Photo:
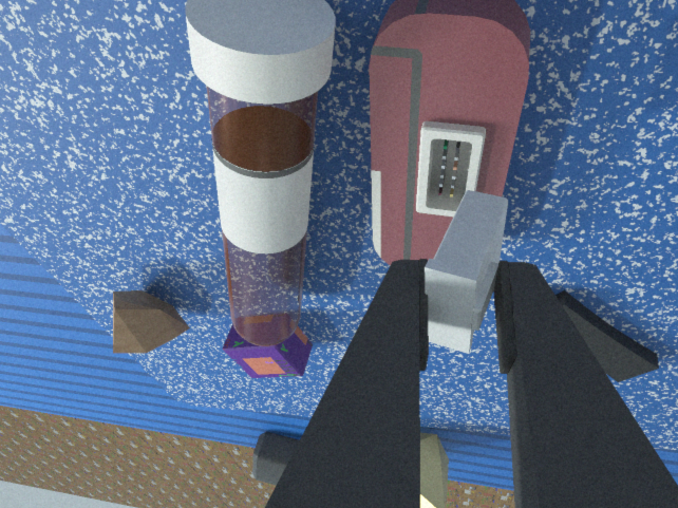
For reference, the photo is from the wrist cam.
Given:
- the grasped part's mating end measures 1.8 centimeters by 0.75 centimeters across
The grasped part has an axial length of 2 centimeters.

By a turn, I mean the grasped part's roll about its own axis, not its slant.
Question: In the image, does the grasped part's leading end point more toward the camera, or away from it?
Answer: away

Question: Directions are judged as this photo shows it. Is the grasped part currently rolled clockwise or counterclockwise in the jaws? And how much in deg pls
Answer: 4° counterclockwise

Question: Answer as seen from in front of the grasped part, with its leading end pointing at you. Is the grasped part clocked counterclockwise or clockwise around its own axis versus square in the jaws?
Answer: clockwise
